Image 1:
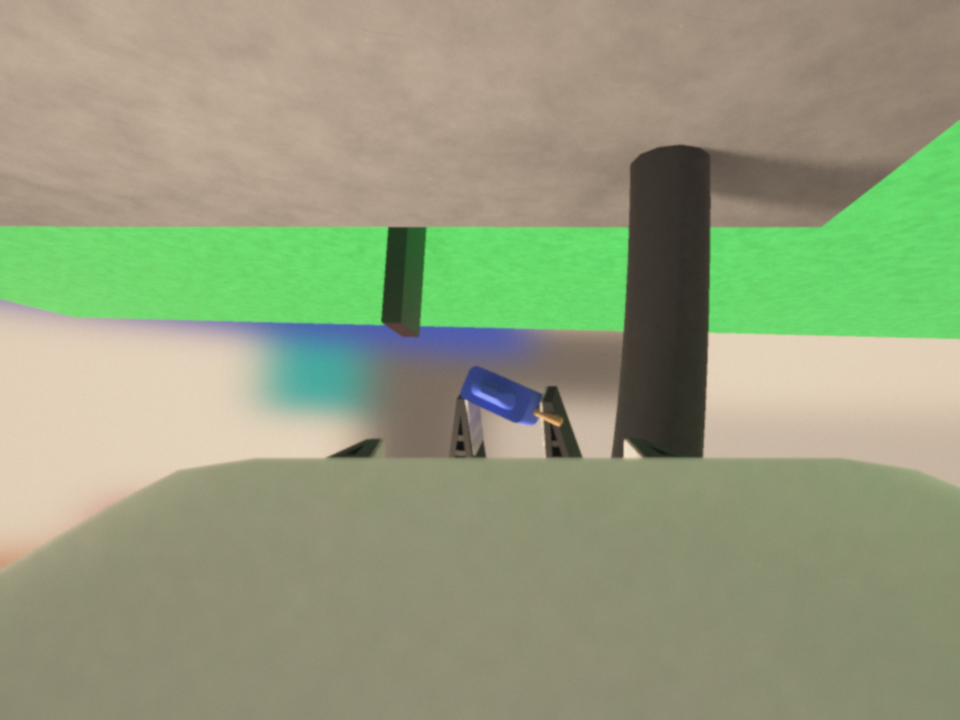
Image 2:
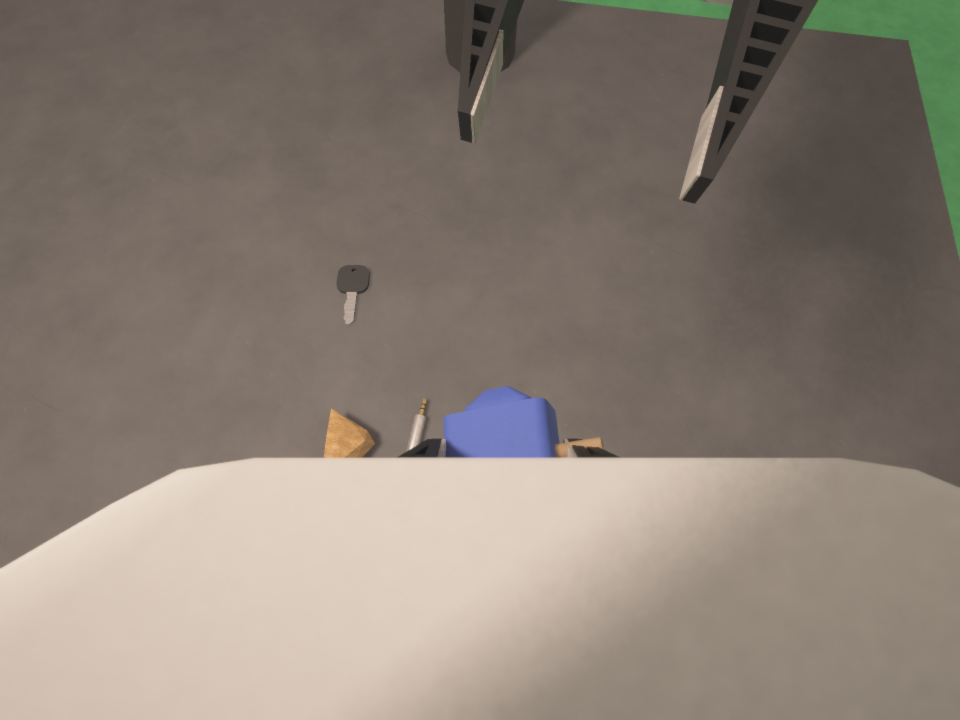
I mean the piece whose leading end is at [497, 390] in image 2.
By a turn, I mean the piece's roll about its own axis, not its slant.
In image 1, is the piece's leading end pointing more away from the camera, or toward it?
Toward
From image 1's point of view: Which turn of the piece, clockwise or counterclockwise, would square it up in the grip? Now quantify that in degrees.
22° counterclockwise
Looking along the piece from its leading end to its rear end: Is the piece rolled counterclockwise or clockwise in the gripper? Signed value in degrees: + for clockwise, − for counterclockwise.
22
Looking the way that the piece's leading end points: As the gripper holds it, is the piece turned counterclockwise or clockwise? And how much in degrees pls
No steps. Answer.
22° counterclockwise
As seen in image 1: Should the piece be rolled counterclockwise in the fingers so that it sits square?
Yes
